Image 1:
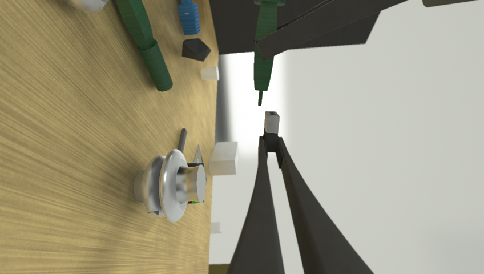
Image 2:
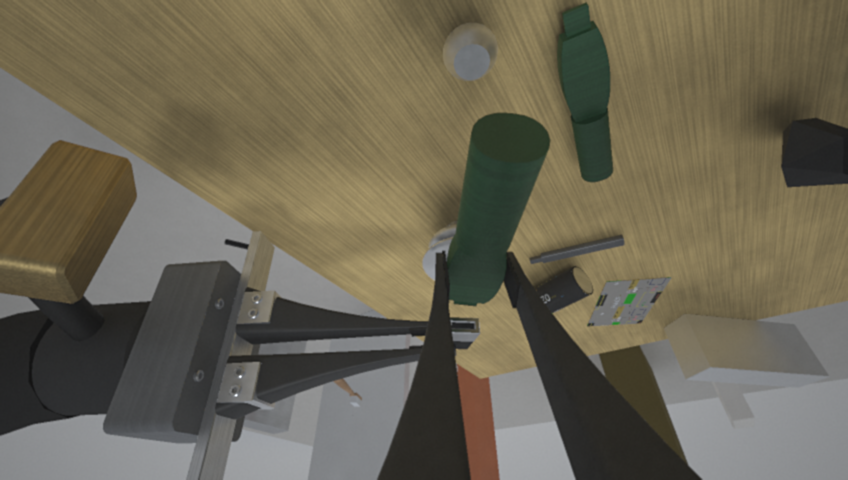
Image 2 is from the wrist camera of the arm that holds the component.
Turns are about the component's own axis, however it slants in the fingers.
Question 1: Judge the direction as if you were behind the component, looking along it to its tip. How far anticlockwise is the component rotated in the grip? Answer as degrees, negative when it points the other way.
-7
